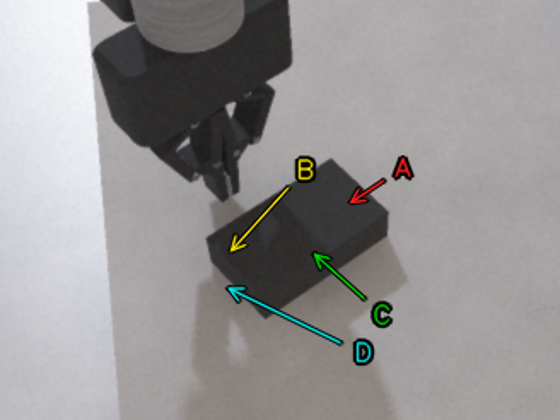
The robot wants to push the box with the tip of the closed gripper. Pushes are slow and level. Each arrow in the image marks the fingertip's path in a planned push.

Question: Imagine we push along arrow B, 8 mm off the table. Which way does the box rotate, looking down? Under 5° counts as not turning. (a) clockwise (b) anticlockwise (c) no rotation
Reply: b
